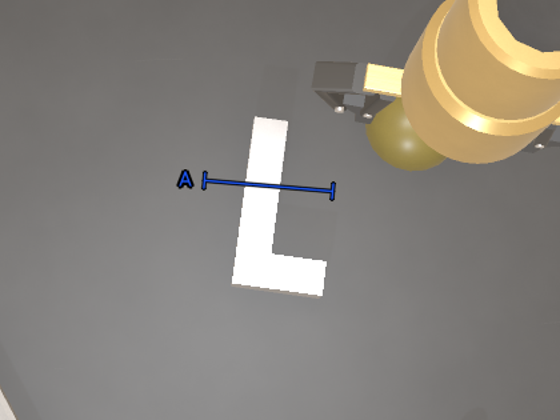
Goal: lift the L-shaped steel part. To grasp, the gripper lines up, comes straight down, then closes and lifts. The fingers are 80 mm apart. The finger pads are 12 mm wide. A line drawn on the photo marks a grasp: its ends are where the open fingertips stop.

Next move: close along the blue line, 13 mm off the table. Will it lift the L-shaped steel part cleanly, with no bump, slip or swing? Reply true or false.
true
